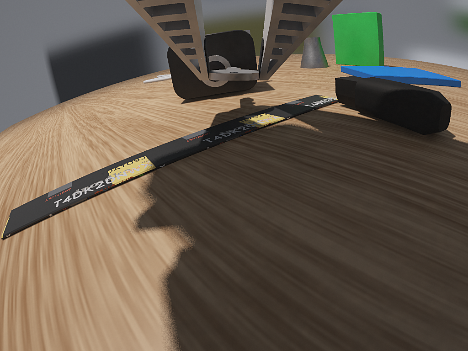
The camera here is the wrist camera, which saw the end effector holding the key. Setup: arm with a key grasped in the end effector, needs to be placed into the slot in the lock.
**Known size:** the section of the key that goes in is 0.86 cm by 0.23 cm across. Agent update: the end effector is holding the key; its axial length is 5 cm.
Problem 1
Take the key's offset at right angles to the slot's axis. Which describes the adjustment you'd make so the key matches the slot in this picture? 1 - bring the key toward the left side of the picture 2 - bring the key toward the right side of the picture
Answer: 1
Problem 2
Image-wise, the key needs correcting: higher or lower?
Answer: Lower
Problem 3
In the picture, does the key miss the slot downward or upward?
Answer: It misses upward in the picture.
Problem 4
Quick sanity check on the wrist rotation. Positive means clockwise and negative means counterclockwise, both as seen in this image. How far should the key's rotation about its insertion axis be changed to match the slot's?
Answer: -8°
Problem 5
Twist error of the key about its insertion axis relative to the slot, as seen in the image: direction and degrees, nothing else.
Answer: clockwise 8°
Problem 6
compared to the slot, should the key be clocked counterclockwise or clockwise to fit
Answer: counterclockwise
